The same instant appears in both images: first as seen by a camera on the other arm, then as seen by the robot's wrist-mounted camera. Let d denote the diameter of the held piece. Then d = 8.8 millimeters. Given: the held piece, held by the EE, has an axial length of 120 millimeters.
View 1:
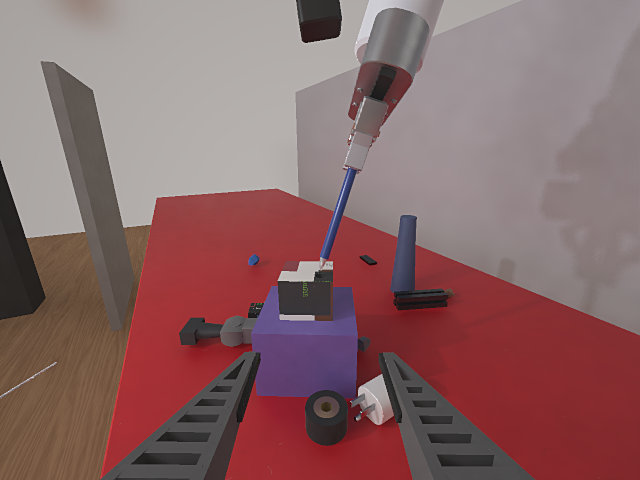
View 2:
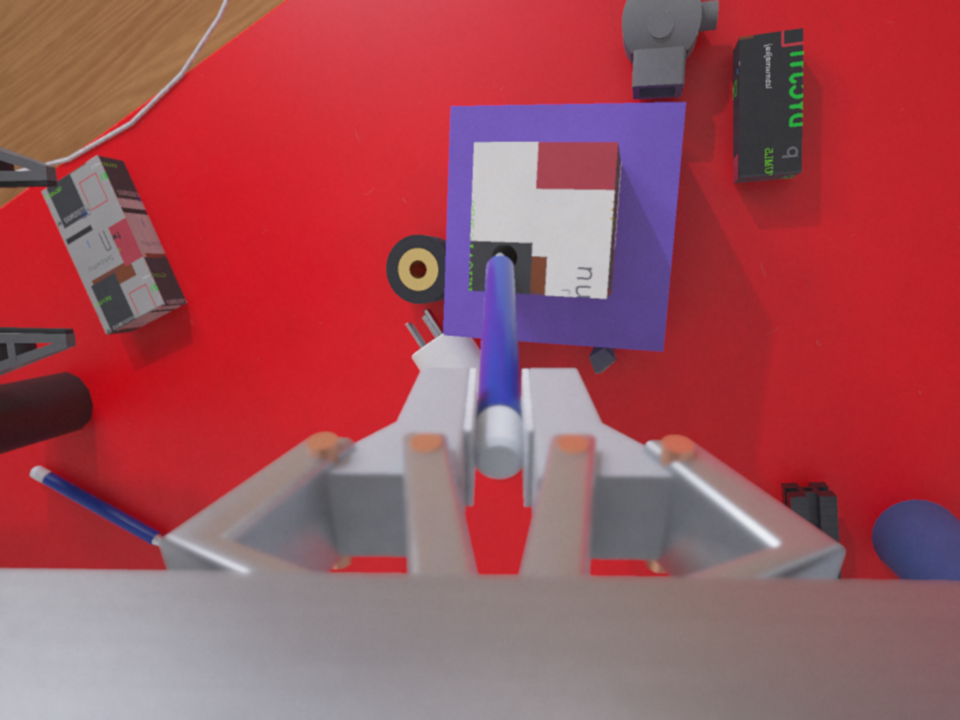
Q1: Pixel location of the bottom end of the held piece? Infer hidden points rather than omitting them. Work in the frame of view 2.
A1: [500, 253]
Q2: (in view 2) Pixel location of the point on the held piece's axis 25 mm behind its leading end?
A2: [499, 277]
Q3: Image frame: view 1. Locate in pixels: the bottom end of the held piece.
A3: [318, 273]
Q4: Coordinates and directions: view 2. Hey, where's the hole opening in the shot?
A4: [504, 257]
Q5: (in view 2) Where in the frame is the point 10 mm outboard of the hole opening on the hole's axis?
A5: [497, 257]
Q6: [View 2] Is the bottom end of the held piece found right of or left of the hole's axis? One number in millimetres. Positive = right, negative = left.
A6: -1
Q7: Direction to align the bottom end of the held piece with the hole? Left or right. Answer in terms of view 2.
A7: right
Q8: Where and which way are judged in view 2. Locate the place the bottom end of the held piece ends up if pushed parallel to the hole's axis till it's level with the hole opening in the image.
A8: [501, 253]
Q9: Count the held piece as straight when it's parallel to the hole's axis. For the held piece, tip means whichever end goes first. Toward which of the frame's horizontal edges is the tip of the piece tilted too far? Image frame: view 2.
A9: Toward the top edge
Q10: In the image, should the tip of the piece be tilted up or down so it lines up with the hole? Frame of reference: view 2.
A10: down
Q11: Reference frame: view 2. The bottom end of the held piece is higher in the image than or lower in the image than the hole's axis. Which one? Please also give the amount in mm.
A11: 1 mm higher
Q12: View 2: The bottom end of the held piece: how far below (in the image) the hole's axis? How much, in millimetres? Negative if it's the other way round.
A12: -1
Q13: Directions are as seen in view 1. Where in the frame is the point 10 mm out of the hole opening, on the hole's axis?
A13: [320, 266]
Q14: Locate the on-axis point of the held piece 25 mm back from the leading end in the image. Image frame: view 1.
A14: [326, 248]
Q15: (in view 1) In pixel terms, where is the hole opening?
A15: [320, 275]
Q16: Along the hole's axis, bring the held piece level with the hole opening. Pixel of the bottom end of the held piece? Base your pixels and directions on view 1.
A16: [318, 276]
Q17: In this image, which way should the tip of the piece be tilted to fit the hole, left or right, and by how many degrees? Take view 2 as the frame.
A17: Right, 12 degrees
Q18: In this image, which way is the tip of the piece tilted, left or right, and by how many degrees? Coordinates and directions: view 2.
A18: Left, 12 degrees
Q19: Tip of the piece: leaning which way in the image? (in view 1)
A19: Left
